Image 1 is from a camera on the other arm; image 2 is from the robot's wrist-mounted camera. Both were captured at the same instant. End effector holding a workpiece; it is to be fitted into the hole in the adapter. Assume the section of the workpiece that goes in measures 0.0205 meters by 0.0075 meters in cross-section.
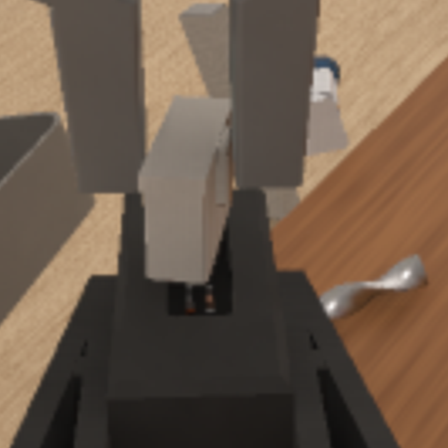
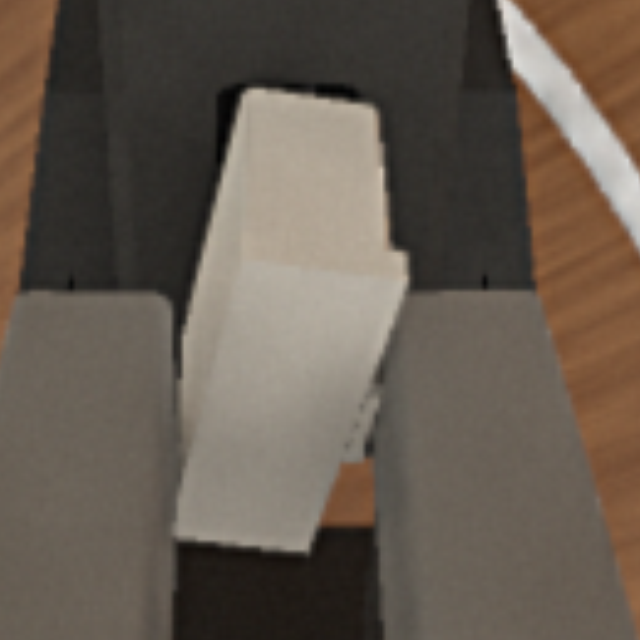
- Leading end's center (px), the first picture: (191, 237)
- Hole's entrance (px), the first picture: (198, 265)
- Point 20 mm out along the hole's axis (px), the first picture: (194, 121)
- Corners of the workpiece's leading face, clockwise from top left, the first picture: (178, 195), (232, 199), (207, 285), (146, 280)
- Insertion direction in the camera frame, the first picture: [0.03, 0.95, 0.31]
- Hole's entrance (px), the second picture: (286, 224)
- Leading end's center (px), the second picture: (274, 230)
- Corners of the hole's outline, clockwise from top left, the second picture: (216, 84), (362, 84), (347, 346), (219, 346)
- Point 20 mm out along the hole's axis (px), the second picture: (293, 487)
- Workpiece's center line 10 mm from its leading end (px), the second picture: (276, 357)
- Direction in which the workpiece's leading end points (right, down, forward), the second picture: [0.00, -0.59, 0.80]
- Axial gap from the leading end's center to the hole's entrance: 2.8 mm
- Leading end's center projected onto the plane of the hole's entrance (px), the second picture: (273, 198)
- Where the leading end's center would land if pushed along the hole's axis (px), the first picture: (192, 256)
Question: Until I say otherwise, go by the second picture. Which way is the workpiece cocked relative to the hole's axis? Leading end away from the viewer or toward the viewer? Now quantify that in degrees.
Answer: 0 degrees
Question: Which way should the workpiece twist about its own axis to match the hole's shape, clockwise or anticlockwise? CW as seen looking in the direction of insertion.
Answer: Anticlockwise
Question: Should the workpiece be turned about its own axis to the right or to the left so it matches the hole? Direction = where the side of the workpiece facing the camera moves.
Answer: Left
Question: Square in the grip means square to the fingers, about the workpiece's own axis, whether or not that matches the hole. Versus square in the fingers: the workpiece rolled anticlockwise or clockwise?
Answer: Clockwise
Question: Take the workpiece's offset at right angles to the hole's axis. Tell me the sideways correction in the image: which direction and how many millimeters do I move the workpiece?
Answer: Right, 0.7 mm
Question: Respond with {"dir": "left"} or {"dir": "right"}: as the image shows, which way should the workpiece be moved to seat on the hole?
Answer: {"dir": "right"}
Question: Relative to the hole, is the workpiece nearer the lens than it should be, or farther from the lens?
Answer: Nearer
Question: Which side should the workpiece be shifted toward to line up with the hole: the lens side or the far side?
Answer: the far side
